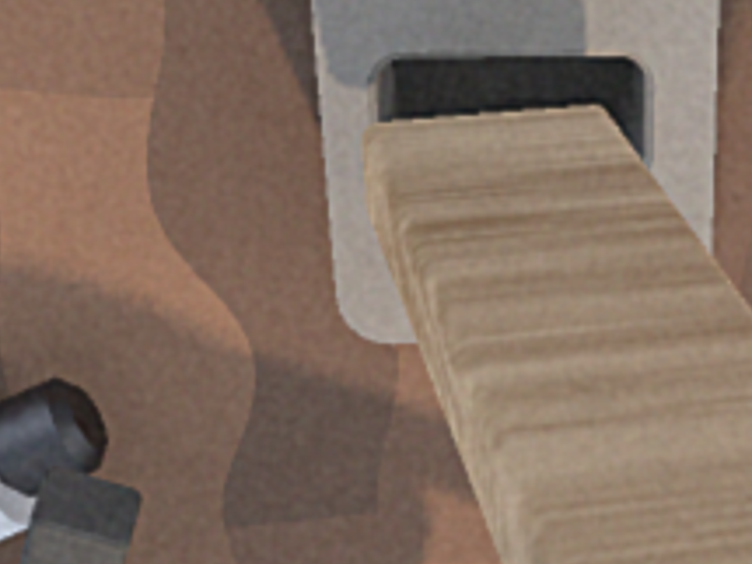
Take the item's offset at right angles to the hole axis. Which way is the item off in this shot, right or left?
It's off to the left.
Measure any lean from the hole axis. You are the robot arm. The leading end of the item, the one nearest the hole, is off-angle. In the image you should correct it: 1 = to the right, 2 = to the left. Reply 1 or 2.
1
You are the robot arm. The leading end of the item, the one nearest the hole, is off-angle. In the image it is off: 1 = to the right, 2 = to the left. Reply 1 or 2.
2
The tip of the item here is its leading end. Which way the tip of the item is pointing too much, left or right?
It points too much to the left.
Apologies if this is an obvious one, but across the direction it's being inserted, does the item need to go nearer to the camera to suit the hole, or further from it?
nearer
